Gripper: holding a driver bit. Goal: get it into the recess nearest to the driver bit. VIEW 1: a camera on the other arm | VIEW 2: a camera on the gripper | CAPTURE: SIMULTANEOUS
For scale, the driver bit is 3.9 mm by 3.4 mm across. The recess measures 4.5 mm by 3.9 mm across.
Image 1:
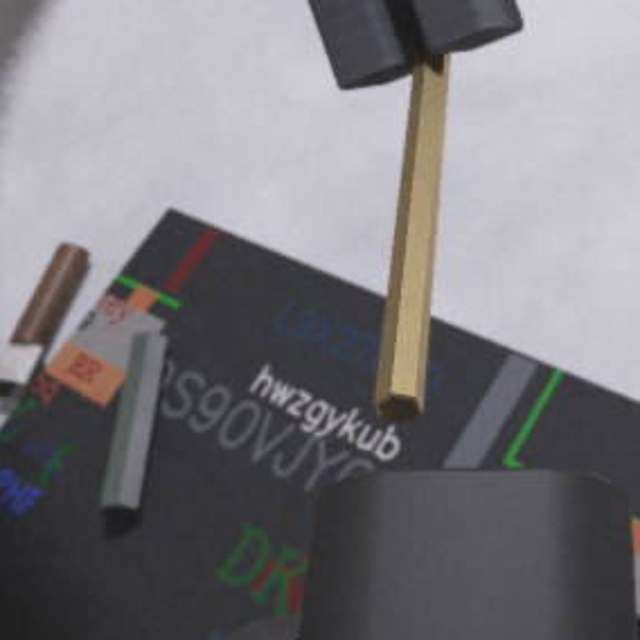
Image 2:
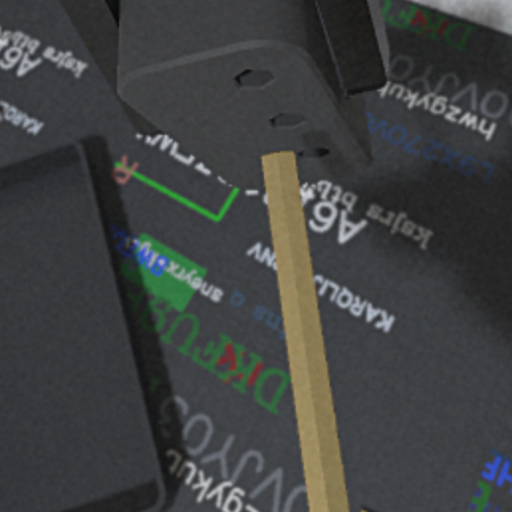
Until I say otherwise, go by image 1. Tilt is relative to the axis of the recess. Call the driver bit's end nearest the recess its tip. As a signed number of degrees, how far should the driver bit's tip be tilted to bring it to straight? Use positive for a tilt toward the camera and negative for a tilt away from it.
-10°
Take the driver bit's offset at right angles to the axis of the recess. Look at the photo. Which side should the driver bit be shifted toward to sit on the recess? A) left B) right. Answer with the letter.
B
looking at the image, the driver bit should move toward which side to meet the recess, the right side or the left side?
the right side
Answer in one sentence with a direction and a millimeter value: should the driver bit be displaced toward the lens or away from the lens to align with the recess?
It should be displaced 1.2 mm toward the lens.
